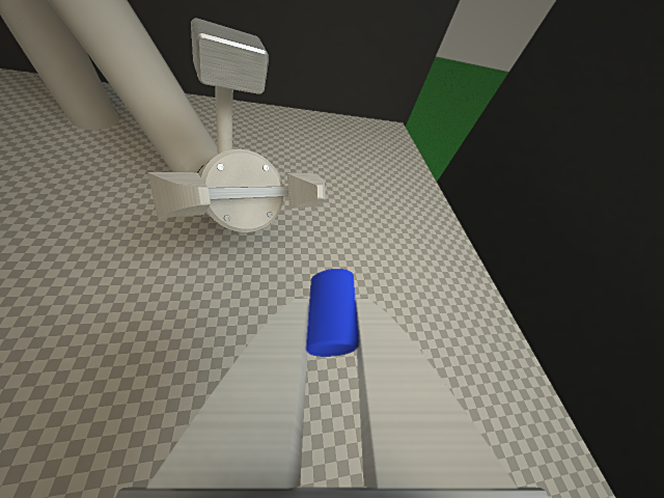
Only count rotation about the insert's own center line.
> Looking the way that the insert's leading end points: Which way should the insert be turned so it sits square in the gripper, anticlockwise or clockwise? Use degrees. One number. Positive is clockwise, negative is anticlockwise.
18
